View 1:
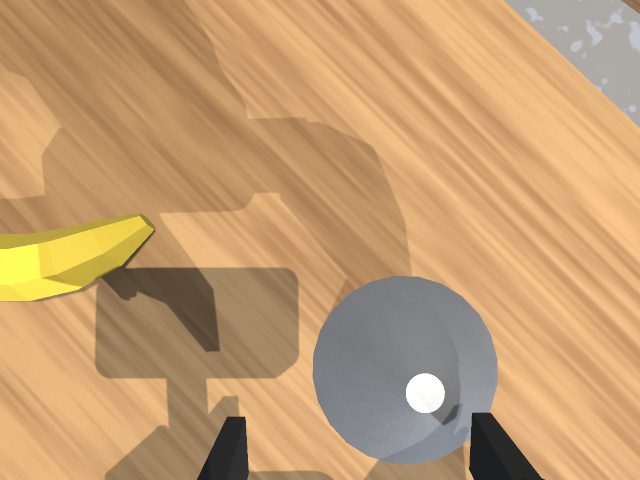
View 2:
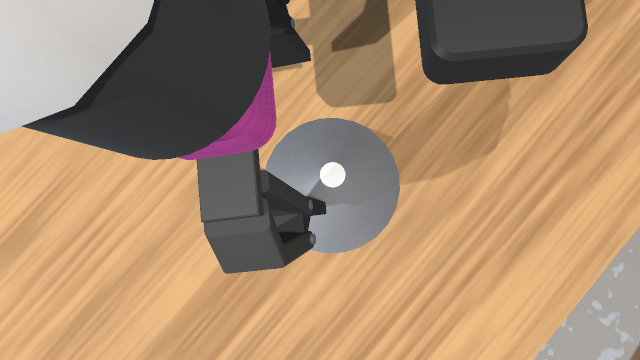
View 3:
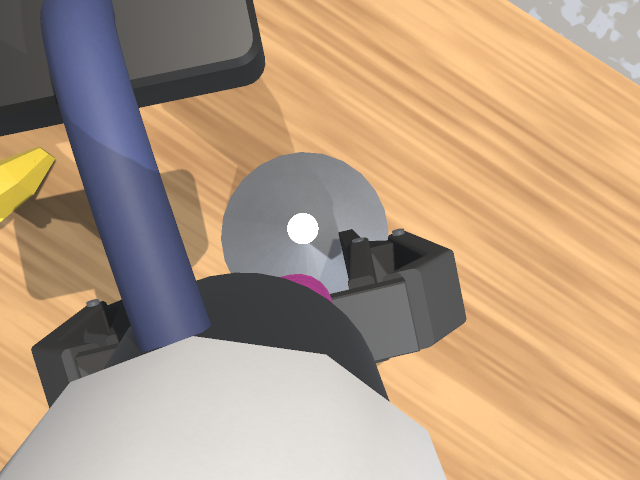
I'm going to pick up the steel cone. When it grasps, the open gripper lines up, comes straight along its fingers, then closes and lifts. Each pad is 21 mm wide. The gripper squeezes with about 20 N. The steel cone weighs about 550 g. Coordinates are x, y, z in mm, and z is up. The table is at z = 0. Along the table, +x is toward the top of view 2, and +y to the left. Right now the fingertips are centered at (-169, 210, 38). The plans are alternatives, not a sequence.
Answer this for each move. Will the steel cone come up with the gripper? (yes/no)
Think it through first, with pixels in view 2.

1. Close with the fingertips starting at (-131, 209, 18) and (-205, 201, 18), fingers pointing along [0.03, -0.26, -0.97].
Open fingertips: (302, 75) and (316, 207)
Their height above the table: 18 mm
Way in: a finger hits the steel cone at (330, 204).
Answer: no

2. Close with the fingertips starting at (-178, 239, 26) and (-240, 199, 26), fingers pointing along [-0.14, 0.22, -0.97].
Open fingertips: (244, 155) and (320, 273)
Their height above the table: 26 mm
Way in: clear.
Between the pads: nothing. They close 3 mm to the side of it.
Answer: no
